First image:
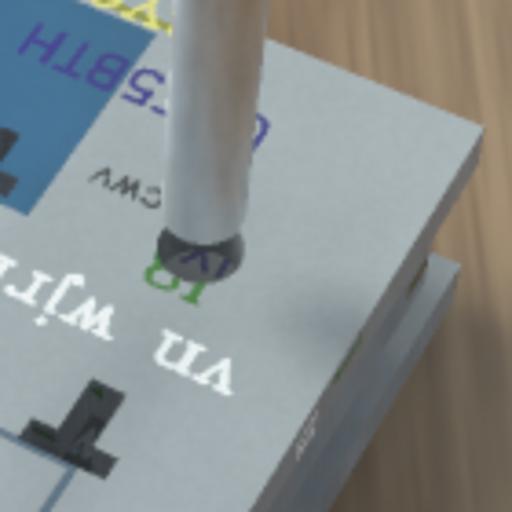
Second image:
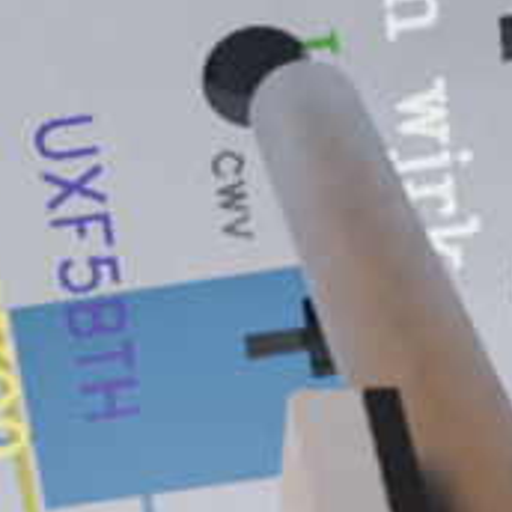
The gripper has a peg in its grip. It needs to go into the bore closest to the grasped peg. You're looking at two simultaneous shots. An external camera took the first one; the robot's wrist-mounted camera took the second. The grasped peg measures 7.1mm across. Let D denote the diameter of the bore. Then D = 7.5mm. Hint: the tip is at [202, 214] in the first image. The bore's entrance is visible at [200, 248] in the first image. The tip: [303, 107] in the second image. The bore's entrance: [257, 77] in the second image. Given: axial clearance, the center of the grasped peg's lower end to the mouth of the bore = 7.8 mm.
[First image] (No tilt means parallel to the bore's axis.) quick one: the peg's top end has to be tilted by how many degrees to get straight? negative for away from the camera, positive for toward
-2.3°
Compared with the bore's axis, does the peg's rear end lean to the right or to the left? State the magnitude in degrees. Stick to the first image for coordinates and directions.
Right, 1.1°
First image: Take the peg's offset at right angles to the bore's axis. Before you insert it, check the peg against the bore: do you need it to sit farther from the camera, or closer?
Farther
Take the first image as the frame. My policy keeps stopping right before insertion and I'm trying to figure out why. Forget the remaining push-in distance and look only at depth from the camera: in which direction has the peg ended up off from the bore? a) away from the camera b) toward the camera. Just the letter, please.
b
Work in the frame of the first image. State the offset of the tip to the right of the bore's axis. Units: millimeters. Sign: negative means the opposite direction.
0.0
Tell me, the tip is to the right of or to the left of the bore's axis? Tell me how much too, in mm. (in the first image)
0.0 mm
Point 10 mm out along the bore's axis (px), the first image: [204, 176]
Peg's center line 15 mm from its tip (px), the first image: [212, 106]
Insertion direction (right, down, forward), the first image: [0.05, 0.60, 0.80]
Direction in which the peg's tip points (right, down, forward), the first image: [0.04, 0.56, 0.82]
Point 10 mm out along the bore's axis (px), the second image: [276, 141]
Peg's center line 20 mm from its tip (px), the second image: [361, 244]
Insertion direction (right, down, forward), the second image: [0.00, -0.39, 0.92]
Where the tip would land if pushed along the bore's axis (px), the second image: [287, 59]
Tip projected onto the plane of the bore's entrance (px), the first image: [199, 270]
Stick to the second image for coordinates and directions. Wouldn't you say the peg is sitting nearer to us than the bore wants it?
Yes
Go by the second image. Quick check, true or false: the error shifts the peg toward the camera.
True
